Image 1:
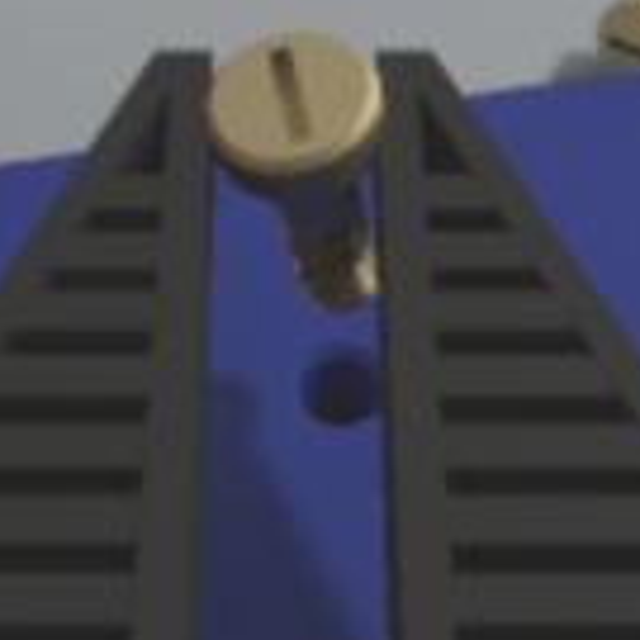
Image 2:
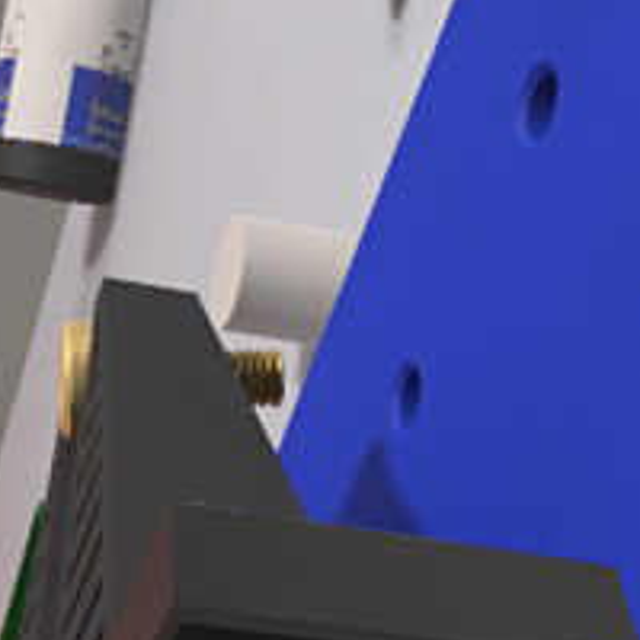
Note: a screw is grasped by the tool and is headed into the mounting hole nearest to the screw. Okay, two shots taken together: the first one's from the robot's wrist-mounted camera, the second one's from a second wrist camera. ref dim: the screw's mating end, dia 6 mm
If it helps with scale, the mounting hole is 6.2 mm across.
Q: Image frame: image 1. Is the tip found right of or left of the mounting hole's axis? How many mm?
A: 0.0 mm
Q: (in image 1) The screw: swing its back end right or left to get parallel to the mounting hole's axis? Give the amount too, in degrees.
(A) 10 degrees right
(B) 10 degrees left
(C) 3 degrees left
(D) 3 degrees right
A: A
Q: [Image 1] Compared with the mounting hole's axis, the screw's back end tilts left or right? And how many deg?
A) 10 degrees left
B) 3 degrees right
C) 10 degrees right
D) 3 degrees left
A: A
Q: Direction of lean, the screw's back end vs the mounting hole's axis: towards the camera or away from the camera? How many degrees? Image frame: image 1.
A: 5 degrees towards
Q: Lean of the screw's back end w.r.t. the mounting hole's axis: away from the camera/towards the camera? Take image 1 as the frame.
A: Towards
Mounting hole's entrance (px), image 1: (339, 385)
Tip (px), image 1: (342, 278)
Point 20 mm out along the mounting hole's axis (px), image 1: (343, 217)
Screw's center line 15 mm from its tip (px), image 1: (306, 154)
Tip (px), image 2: (279, 378)
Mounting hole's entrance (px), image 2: (404, 399)
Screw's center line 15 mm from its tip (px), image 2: (128, 379)
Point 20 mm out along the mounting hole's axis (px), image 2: (213, 367)
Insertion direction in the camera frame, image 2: [0.97, 0.18, 0.16]
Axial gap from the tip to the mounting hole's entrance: 13.2 mm
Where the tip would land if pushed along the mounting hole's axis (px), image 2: (404, 399)
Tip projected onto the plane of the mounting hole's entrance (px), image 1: (339, 385)
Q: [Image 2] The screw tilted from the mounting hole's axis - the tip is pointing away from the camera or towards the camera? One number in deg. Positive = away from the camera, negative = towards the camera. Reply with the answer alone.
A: -5
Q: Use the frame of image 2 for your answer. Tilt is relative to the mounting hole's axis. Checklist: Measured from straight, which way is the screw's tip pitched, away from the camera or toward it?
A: The tip is pitched 5° toward the camera.
